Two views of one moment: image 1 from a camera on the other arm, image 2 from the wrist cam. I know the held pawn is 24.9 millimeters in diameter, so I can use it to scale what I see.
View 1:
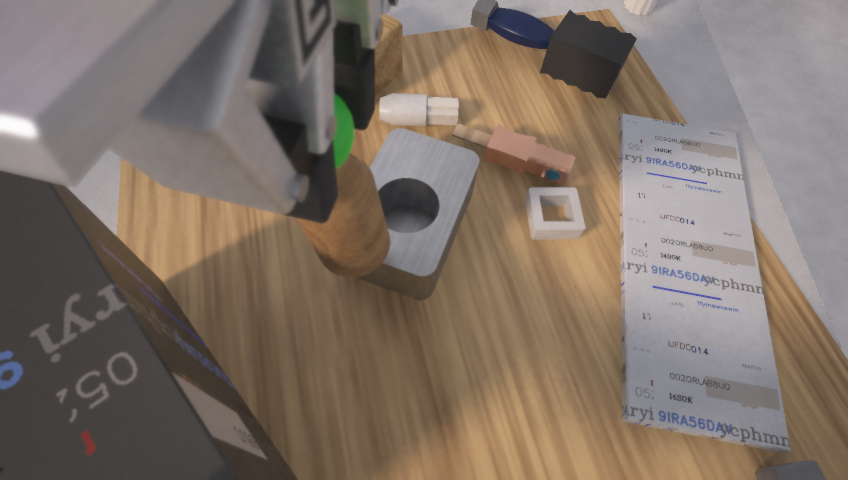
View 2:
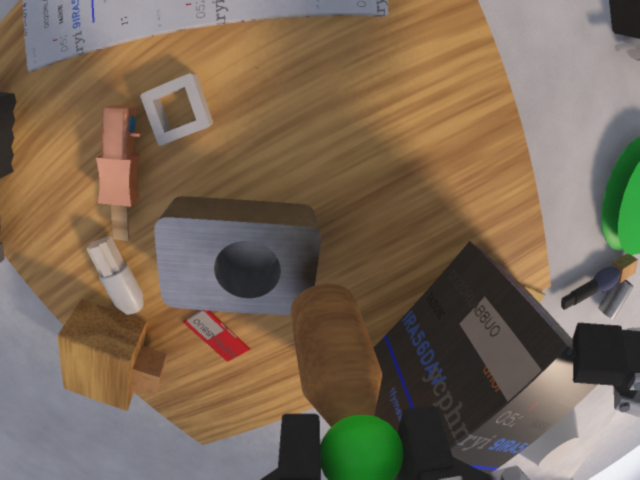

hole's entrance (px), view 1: (406, 204)
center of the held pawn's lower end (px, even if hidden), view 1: (354, 244)
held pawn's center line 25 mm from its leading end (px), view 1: (338, 206)
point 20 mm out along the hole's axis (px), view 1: (406, 173)
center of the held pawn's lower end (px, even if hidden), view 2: (323, 308)
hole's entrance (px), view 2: (247, 271)
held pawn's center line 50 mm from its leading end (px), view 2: (353, 426)
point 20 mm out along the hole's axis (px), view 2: (243, 302)
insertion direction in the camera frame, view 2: [-0.11, -0.44, 0.89]
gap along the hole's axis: 11.5 mm
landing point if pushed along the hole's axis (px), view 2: (319, 291)
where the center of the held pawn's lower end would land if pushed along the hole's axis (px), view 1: (357, 259)
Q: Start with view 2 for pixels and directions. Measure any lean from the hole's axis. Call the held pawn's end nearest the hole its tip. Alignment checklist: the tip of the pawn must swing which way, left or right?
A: right
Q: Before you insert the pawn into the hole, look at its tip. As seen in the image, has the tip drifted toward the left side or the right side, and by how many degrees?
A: The left side, 3 degrees
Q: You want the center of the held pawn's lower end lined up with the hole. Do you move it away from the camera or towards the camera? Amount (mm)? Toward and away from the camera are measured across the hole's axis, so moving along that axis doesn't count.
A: towards, 10.9 mm
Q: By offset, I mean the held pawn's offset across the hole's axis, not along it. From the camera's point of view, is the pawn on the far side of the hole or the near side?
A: The far side
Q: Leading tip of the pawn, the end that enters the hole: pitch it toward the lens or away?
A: Away
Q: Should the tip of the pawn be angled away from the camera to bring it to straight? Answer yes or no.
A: yes
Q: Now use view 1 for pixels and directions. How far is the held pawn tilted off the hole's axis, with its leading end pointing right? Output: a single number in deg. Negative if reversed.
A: 6
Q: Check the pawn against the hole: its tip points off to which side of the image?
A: Right
